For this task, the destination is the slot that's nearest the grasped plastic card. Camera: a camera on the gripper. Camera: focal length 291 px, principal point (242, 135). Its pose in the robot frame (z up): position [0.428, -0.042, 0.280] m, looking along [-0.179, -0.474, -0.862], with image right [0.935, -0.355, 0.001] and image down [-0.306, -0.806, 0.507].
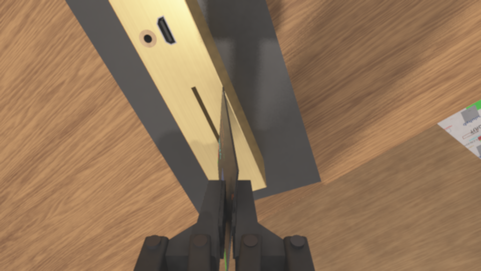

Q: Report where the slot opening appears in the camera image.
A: (211, 125)
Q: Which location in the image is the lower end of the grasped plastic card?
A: (220, 127)
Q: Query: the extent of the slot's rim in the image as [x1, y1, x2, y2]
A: [190, 86, 230, 159]
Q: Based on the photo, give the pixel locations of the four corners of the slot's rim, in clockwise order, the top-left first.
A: (190, 87), (195, 86), (230, 158), (226, 159)
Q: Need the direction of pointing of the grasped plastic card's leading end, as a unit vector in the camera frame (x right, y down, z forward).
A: [-0.12, -0.48, 0.87]
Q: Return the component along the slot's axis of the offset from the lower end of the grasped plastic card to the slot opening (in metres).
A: 0.0020 m
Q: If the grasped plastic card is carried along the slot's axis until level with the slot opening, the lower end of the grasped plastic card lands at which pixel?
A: (220, 125)
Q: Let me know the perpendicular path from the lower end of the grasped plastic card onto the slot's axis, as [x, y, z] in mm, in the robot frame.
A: [-5.2, 2.1, 0.0]
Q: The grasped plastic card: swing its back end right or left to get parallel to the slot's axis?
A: left
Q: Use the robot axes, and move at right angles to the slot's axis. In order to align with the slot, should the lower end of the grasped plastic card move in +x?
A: no
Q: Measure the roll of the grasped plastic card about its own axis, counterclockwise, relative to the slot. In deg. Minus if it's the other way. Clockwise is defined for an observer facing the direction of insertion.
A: -26
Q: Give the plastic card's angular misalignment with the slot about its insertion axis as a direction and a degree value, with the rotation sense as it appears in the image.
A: clockwise 26 deg
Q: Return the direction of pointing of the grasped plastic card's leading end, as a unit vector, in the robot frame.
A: [-0.12, 0.02, -0.99]
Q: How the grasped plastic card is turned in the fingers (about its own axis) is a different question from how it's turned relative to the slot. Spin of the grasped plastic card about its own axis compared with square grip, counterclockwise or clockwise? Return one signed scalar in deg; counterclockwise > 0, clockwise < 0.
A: -5
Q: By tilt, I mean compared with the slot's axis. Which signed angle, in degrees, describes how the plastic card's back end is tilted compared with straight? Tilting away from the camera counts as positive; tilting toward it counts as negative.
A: -3°
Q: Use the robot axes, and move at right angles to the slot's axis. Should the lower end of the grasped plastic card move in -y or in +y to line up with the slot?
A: +y
